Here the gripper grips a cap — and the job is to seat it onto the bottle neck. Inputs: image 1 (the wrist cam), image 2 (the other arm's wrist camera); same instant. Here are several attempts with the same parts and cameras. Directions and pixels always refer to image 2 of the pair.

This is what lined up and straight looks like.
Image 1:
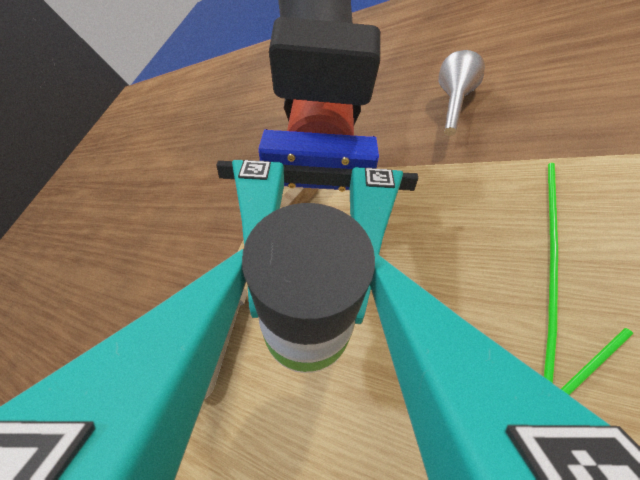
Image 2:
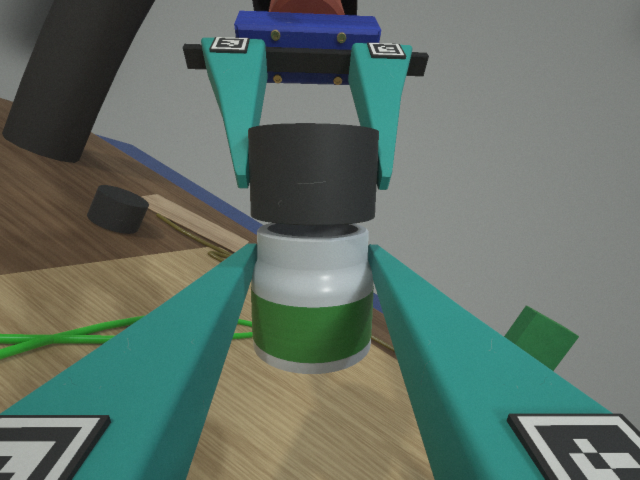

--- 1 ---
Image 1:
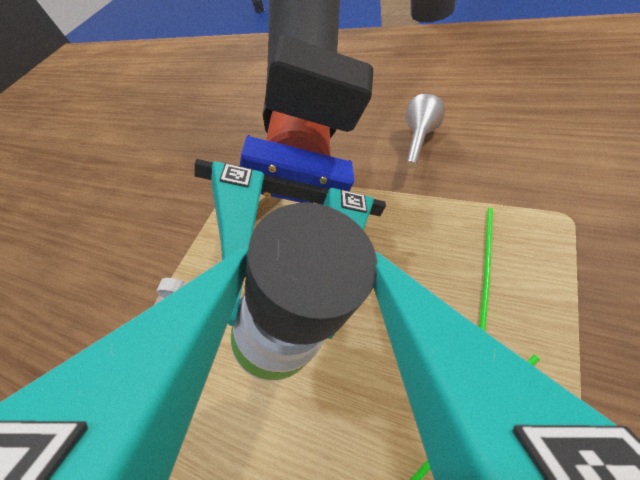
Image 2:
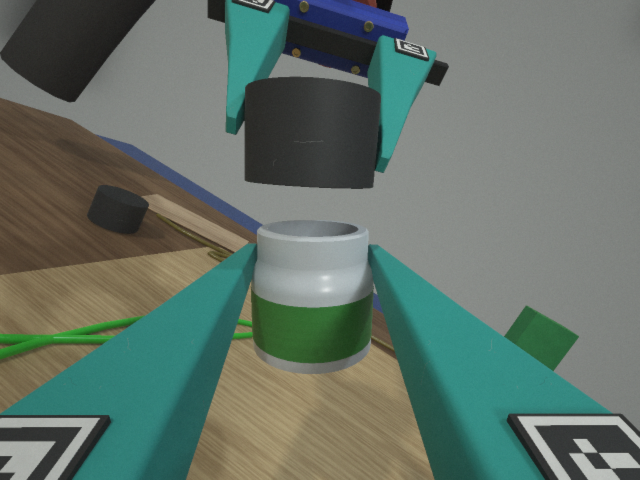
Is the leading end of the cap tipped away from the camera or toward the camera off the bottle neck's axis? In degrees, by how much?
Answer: away, 0.1°
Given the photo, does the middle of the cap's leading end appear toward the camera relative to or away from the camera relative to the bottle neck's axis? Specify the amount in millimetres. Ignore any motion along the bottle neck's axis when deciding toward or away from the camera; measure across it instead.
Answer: toward, 1.9 mm
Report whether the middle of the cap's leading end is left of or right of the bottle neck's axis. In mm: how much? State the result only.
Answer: left, 1.4 mm
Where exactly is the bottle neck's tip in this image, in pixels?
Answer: (313, 227)
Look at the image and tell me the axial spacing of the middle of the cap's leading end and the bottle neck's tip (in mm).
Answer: 15.9 mm

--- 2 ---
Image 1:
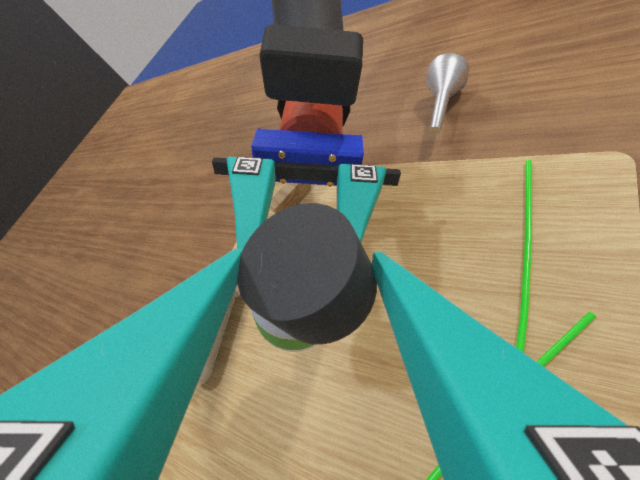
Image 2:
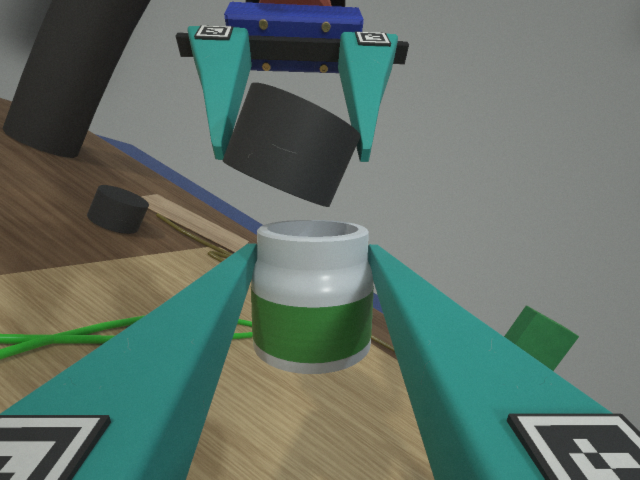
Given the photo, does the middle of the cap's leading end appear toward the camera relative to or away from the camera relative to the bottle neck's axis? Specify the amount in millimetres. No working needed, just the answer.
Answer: away, 12.7 mm
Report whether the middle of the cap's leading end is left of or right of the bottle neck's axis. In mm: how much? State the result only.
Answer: left, 13.2 mm
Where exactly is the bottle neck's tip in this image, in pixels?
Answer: (313, 227)
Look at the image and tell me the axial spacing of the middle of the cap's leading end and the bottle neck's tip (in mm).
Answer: 15.0 mm

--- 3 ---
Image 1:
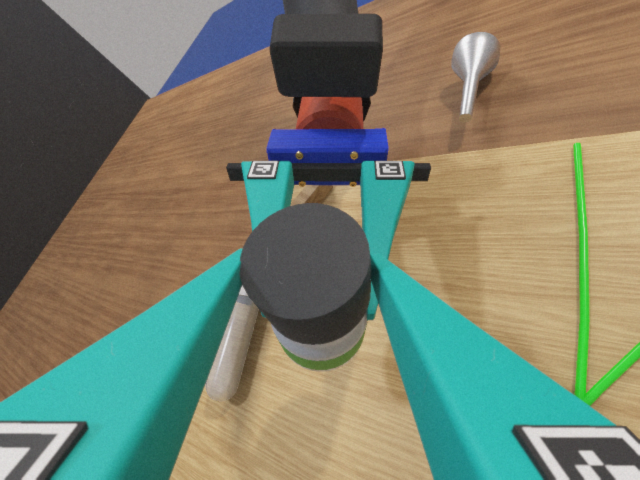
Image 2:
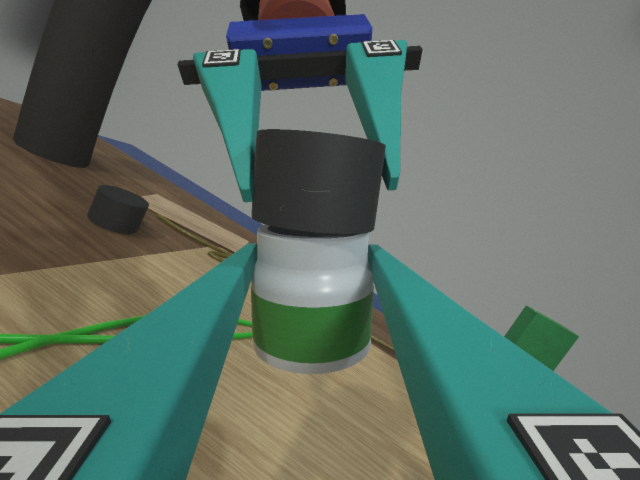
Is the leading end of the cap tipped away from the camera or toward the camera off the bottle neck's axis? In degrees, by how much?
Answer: toward, 0.4°
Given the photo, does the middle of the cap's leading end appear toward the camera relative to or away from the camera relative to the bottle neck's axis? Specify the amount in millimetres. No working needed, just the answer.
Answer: away, 0.1 mm
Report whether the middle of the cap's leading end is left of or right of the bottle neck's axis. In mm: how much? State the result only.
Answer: right, 0.1 mm
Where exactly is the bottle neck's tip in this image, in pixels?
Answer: (313, 227)
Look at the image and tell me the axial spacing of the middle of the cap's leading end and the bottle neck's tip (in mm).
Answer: 2.2 mm
